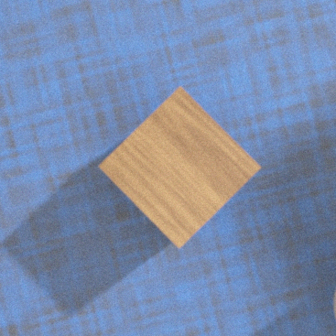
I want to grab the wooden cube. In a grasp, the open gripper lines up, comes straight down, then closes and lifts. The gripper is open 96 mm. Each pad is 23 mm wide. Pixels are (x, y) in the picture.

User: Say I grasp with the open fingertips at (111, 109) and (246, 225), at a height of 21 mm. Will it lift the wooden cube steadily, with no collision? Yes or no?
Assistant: Yes
